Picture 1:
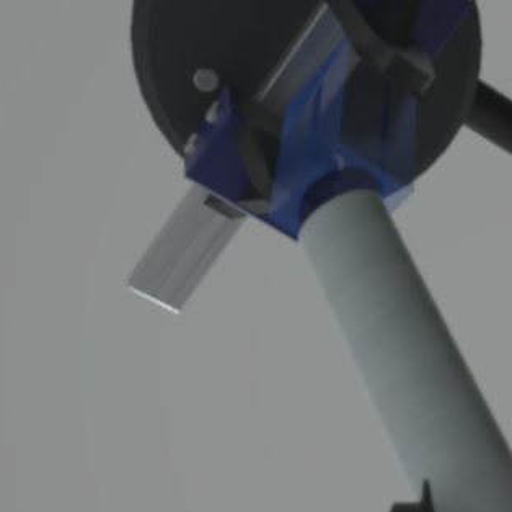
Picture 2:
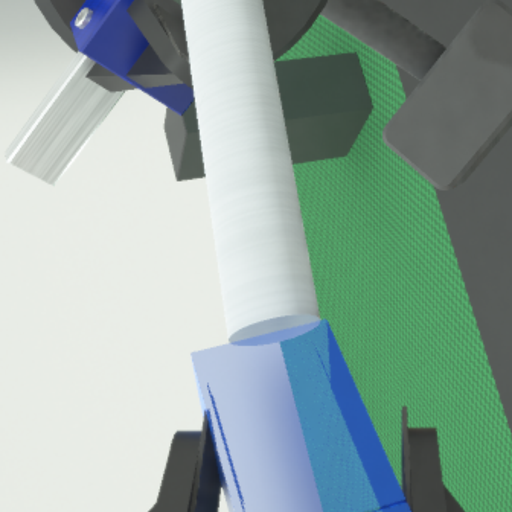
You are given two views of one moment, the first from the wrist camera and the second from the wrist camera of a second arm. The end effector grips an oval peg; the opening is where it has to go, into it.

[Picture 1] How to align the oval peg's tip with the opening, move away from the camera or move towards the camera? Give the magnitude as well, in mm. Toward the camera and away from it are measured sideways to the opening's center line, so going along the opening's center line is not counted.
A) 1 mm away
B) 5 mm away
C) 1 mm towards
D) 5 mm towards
B

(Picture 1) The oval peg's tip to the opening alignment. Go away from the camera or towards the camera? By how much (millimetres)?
Away, 5 mm

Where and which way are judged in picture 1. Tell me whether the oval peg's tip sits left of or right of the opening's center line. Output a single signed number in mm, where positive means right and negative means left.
0

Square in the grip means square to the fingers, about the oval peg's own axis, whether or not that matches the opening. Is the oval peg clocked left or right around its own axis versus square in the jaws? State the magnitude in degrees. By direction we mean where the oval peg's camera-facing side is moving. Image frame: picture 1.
Left, 21 degrees

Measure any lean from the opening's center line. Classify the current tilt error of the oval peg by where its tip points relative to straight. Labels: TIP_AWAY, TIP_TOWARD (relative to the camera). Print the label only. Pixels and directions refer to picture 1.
TIP_TOWARD

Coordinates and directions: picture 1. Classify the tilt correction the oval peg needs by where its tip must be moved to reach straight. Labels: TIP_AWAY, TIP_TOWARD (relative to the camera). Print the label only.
TIP_AWAY

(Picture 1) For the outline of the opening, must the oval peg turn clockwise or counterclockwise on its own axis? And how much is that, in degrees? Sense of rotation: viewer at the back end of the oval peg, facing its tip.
Counterclockwise, 20 degrees

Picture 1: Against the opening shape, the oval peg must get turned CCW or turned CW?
CCW
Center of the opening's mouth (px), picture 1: [340, 204]
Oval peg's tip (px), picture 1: [340, 220]
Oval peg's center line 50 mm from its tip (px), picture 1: [463, 476]
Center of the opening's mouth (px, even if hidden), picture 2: [264, 371]
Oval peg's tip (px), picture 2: [274, 330]
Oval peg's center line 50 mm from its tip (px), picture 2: [233, 75]
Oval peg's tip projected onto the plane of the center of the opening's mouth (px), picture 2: [290, 374]
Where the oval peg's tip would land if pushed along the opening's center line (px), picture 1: [344, 183]
